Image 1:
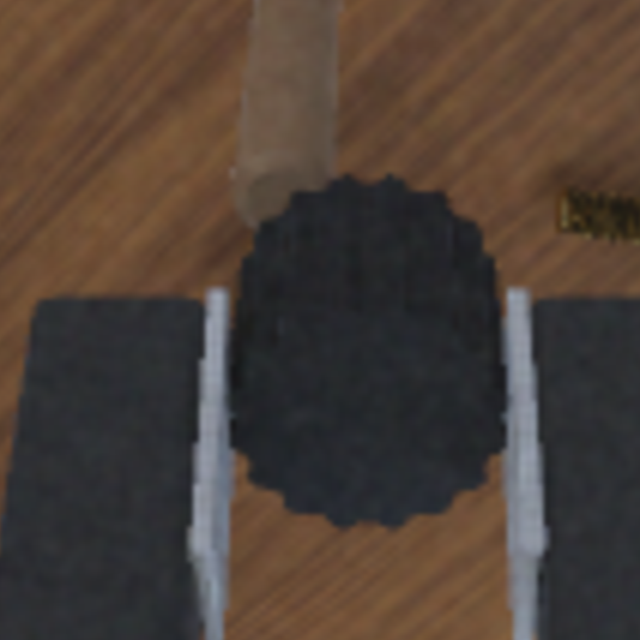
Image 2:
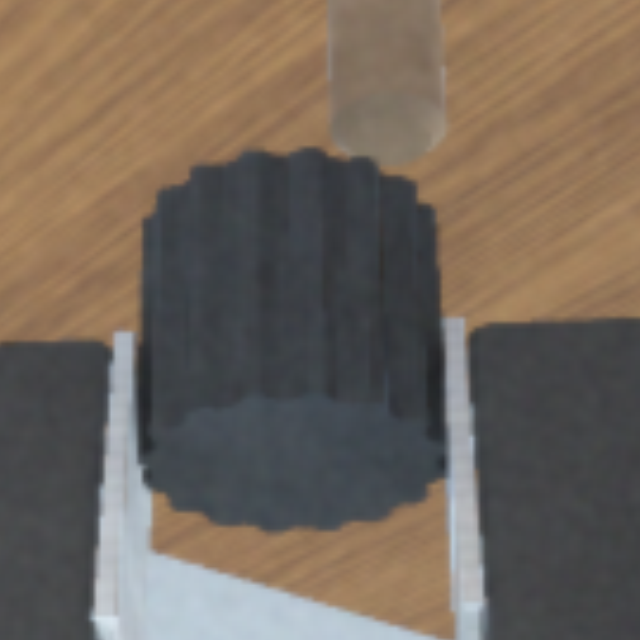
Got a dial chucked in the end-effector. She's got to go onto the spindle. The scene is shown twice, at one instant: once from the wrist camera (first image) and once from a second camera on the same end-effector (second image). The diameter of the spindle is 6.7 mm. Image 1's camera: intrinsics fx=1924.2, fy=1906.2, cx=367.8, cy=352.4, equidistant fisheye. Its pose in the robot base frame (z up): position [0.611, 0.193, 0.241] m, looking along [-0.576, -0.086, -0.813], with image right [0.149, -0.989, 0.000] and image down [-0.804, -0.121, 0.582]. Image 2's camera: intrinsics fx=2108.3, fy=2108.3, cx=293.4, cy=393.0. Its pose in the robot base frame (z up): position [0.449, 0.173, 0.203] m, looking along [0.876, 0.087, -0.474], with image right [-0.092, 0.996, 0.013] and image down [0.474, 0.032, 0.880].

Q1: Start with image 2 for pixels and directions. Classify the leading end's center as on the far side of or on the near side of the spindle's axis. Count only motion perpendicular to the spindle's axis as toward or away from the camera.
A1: near side

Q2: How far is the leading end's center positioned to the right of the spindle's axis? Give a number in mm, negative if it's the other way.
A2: -6

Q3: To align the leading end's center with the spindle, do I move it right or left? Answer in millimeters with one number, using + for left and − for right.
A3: -6

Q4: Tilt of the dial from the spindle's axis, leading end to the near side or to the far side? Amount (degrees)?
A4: 0°
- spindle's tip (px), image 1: [282, 201]
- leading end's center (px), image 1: [368, 283]
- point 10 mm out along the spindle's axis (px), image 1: [275, 286]
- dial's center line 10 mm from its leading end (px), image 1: [368, 377]
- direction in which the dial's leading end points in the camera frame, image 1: [0.00, -0.58, 0.81]
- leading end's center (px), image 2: [290, 231]
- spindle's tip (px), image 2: [389, 141]
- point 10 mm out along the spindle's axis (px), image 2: [395, 293]
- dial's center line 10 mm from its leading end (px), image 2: [292, 392]
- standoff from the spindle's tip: 7 mm
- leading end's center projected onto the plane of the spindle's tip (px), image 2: [288, 127]
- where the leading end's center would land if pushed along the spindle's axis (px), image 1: [368, 225]

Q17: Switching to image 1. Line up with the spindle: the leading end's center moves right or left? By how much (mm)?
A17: 6 mm left
